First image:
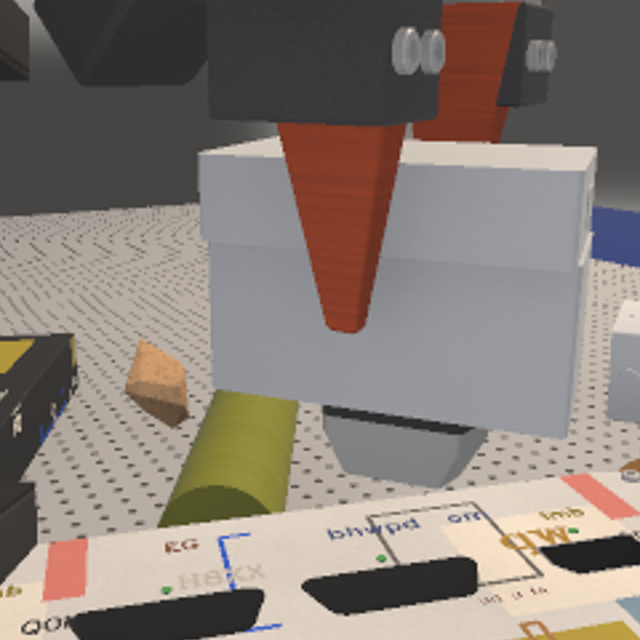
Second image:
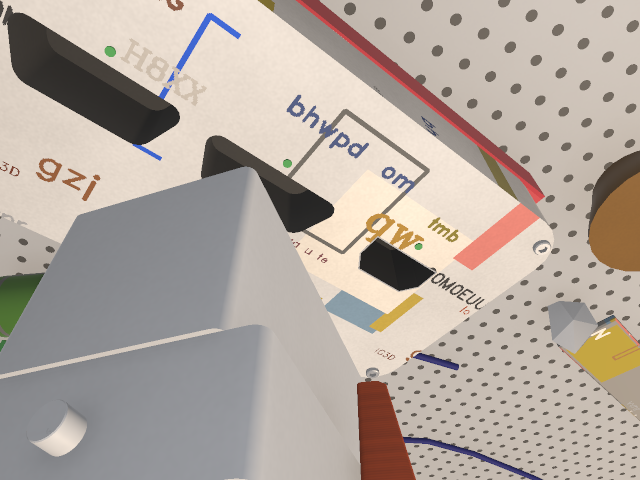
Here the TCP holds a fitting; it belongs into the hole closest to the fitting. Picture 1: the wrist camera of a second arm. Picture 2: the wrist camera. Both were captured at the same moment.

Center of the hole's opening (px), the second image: (263, 191)
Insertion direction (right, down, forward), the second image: [-0.02, -0.64, 0.77]
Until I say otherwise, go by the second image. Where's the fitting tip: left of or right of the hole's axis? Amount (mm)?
Left, 0.1 mm
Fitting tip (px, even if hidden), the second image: (256, 252)
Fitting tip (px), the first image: (395, 472)
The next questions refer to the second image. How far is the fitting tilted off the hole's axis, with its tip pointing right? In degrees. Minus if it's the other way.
1
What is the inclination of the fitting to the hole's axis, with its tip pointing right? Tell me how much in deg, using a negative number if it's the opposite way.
1
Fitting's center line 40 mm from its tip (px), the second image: (228, 453)
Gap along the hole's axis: 21.9 mm
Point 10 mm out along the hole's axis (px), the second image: (260, 217)
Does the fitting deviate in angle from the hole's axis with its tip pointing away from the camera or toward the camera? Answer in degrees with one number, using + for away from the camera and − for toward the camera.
-3
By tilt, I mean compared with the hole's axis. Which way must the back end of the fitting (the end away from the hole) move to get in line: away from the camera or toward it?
Toward it
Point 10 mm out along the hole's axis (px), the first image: (397, 535)
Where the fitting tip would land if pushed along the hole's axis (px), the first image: (395, 584)
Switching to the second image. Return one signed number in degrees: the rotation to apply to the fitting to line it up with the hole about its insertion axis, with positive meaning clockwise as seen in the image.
-34
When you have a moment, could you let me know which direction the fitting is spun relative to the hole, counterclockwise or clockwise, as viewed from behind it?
Clockwise
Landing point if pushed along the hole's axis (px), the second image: (263, 189)
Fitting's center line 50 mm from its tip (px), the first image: (404, 190)
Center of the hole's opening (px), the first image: (397, 585)
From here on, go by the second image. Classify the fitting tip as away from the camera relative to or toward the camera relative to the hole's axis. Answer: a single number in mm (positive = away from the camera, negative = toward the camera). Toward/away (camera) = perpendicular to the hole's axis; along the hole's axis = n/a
-0.5
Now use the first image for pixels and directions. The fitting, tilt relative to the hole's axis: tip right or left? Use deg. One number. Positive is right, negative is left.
-2
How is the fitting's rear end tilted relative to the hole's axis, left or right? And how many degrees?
Right, 2°
